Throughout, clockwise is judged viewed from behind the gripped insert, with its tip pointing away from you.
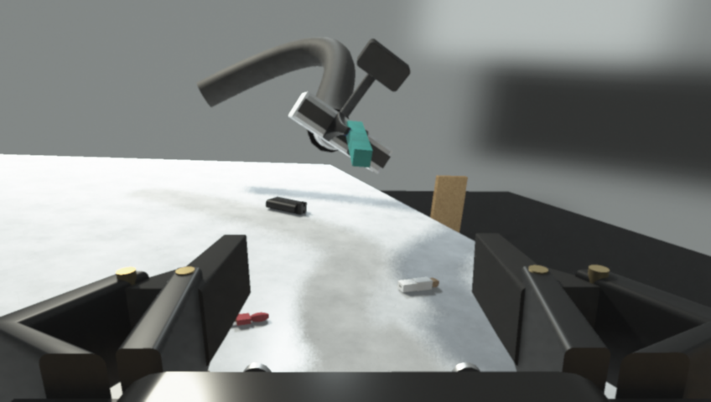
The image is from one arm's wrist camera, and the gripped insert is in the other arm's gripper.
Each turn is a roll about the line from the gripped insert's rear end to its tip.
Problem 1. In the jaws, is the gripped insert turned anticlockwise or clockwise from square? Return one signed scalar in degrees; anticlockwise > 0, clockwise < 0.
-29.1

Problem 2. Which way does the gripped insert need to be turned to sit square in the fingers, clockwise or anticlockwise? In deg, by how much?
29.1° anticlockwise
